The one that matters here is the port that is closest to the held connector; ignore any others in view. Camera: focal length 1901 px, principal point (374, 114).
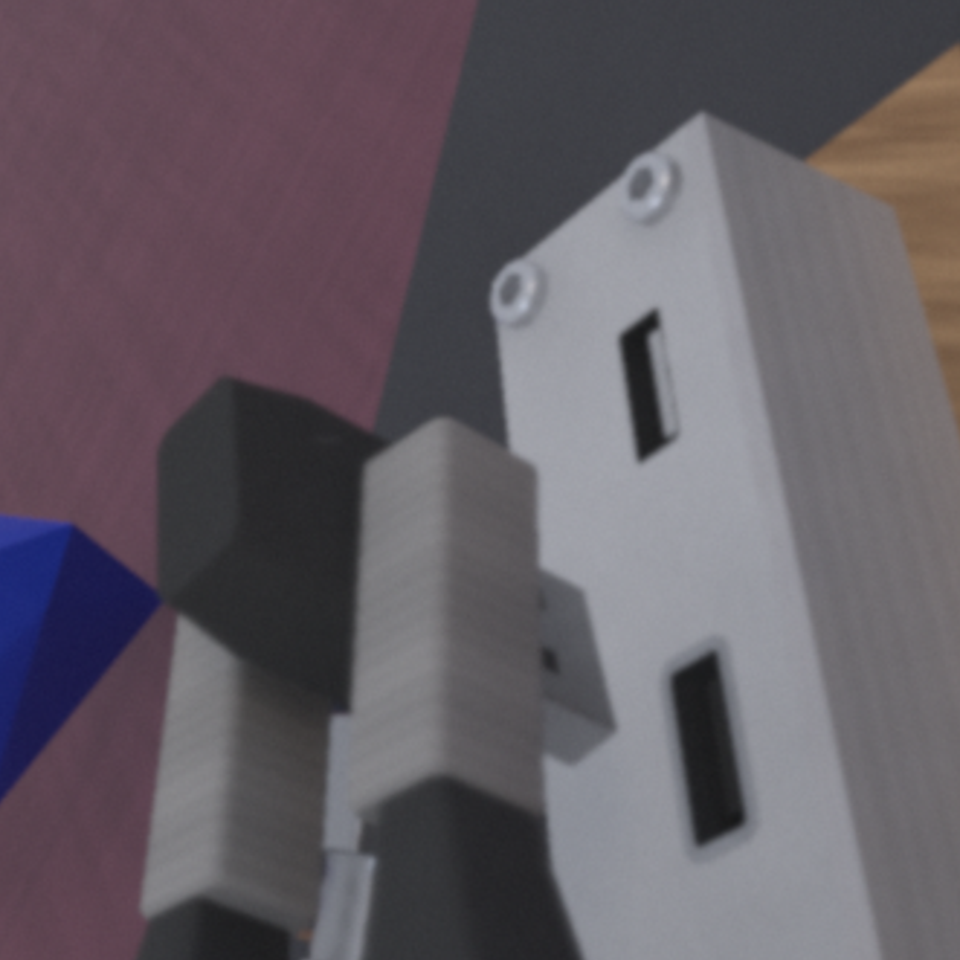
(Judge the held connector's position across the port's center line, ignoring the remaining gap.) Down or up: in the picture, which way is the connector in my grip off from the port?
up

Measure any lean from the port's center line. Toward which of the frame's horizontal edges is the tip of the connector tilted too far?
Toward the bottom edge

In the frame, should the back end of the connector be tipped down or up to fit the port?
down

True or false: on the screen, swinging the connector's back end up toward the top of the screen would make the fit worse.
True

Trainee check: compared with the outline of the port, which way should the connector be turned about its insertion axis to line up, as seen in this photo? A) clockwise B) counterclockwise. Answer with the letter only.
A

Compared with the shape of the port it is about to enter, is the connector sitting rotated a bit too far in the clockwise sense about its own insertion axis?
No

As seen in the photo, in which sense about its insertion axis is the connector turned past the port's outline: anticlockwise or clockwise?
anticlockwise

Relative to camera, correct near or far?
Near

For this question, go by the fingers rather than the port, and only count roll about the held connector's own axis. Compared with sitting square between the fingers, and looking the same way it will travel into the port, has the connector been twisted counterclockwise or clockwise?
counterclockwise
